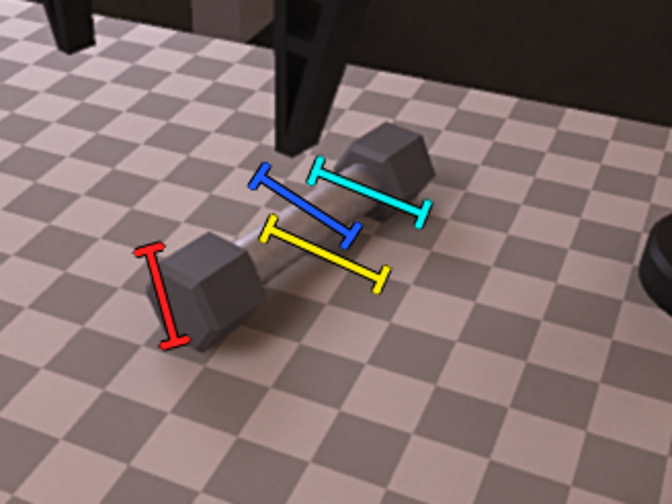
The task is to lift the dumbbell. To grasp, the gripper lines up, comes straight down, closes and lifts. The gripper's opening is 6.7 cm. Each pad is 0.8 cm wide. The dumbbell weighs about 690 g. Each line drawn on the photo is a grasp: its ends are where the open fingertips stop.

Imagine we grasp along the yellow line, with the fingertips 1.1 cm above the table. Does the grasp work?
Yes.
